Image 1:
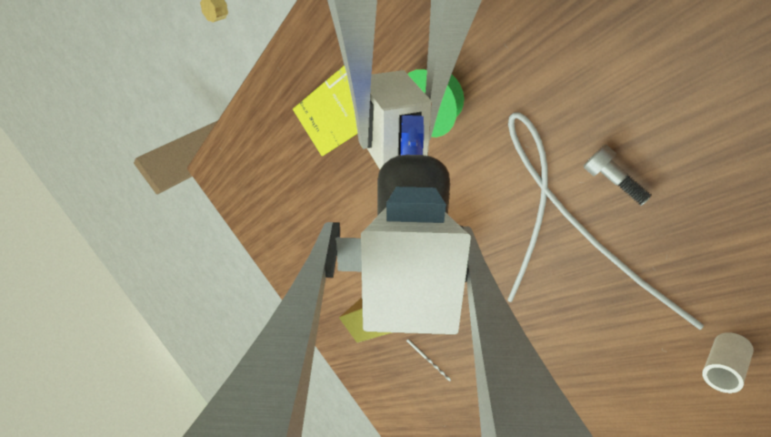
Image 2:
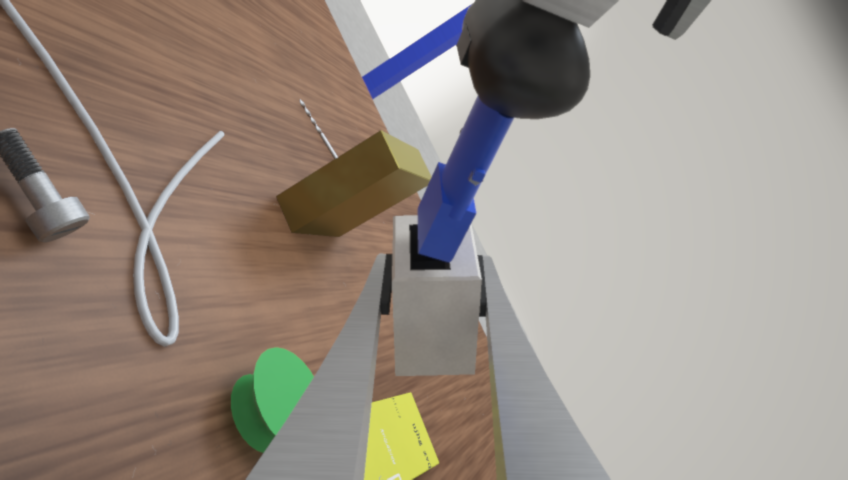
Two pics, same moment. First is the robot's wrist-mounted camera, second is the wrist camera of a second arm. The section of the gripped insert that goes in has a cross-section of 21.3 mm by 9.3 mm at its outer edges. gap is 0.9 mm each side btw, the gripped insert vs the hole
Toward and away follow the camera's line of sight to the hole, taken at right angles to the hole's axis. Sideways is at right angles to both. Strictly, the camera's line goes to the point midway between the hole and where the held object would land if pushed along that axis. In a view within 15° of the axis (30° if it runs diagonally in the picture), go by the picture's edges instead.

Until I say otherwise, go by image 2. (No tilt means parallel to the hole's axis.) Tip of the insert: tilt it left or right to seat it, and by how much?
Right by 21°
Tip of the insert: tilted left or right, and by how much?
Left by 21°
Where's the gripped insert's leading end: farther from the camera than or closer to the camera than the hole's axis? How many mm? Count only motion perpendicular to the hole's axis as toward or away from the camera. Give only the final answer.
2.6 mm closer
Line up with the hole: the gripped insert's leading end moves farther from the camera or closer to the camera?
farther
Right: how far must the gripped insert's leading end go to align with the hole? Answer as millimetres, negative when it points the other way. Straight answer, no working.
-1.1
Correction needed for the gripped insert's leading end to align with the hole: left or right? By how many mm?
1.1 mm left
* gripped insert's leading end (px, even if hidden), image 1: (411, 136)
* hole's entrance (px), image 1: (409, 135)
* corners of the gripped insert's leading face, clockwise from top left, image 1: (402, 115), (422, 116), (420, 156), (401, 155)
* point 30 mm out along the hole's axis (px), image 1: (435, 169)
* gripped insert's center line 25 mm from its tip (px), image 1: (412, 165)
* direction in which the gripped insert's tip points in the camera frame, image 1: [0.04, -0.60, 0.80]
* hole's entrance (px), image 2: (428, 245)
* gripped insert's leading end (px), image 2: (432, 235)
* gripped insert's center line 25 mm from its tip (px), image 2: (468, 160)
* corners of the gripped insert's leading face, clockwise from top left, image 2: (417, 211), (445, 220), (449, 262), (418, 253)
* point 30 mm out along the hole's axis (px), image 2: (429, 150)
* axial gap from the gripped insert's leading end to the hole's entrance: 5.2 mm
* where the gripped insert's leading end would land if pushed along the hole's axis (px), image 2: (432, 251)
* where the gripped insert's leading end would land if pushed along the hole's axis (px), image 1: (407, 130)
